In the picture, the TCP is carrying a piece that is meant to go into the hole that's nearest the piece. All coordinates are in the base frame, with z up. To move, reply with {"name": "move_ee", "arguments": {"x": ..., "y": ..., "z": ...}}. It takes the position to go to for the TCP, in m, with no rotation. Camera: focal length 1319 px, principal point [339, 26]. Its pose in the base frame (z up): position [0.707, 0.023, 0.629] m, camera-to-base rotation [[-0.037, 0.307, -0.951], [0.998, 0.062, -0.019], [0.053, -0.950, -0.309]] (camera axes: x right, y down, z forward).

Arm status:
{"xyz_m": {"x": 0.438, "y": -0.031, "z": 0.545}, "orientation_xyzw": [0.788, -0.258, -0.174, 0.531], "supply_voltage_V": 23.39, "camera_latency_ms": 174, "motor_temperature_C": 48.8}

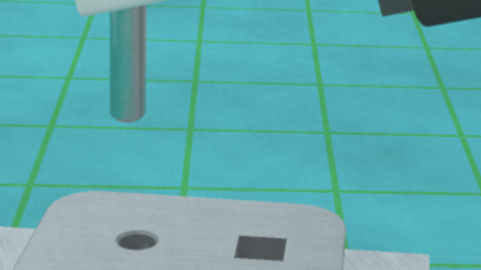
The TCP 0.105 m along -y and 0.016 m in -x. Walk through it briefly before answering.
Now at {"x": 0.438, "y": -0.031, "z": 0.545}
Move by {"x": -0.016, "y": -0.105, "z": 0.000}
x: 0.438 - 0.016 = 0.422
y: -0.031 - 0.105 = -0.136
z: 0.545 + 0.000 = 0.545
Final answer: {"name": "move_ee", "arguments": {"x": 0.422, "y": -0.136, "z": 0.545}}
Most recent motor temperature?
48.8 C
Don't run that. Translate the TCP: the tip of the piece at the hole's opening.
{"name": "move_ee", "arguments": {"x": 0.436, "y": -0.029, "z": 0.515}}
